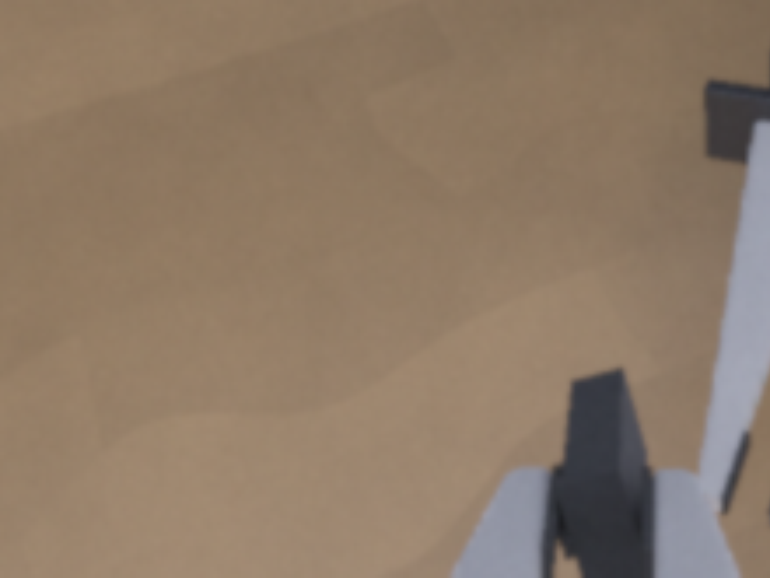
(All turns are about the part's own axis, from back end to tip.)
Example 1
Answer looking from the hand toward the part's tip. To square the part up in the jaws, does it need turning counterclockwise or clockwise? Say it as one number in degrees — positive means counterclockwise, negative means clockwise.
-15.9
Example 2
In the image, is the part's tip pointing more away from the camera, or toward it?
away
